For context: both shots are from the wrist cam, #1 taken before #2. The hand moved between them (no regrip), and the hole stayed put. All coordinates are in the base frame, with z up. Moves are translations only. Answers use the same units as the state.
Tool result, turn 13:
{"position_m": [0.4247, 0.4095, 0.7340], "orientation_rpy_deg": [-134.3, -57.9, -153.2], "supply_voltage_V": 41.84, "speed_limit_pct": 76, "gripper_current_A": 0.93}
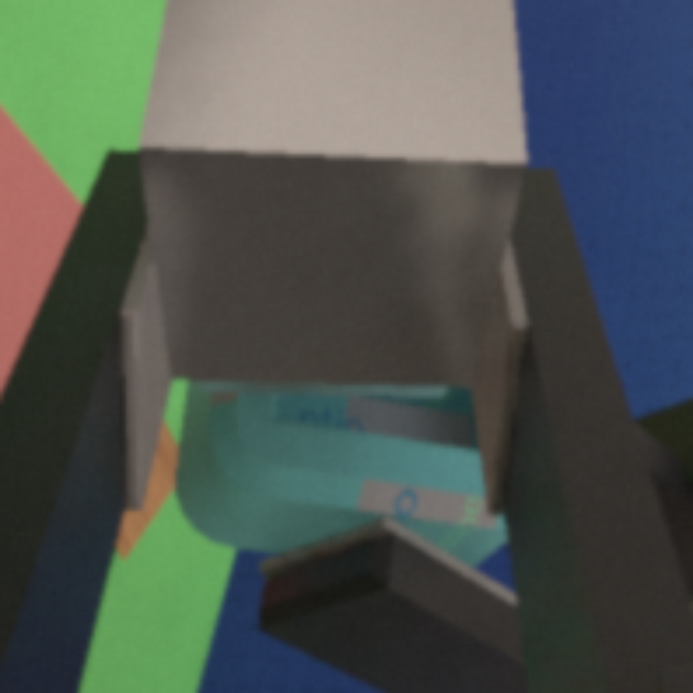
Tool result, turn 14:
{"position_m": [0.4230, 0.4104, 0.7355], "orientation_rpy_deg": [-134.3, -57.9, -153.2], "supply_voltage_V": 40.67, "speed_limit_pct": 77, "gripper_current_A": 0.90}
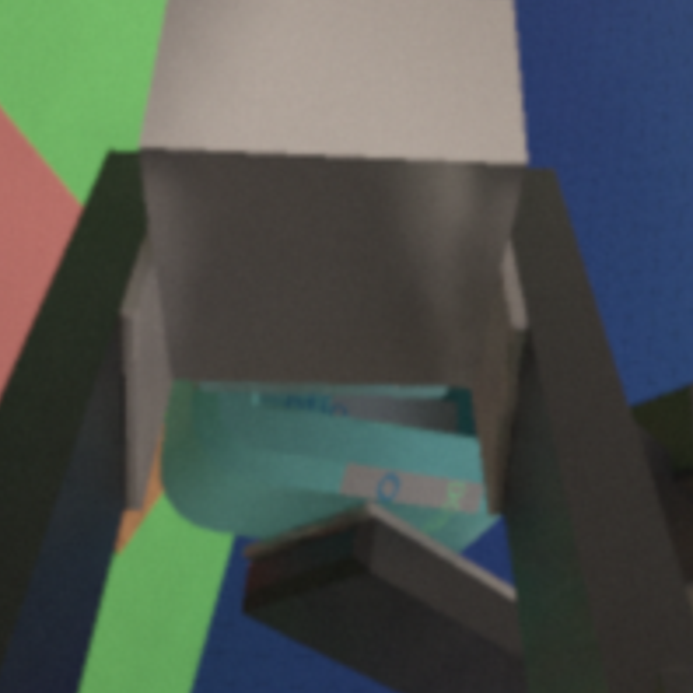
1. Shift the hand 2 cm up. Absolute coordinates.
[0.4230, 0.4104, 0.7555]
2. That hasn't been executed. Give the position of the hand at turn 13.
[0.4247, 0.4095, 0.7340]
